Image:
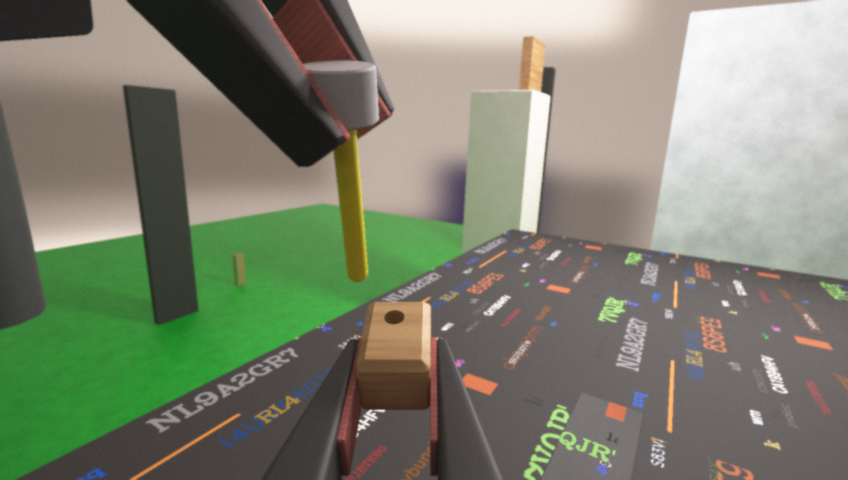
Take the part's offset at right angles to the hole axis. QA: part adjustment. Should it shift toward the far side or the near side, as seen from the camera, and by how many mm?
Near side, 5 mm

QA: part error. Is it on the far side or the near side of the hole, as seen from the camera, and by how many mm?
Far side, 5 mm

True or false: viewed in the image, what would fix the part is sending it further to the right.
True

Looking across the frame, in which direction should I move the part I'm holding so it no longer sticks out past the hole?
To the right.

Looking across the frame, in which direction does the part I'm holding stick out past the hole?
To the left.
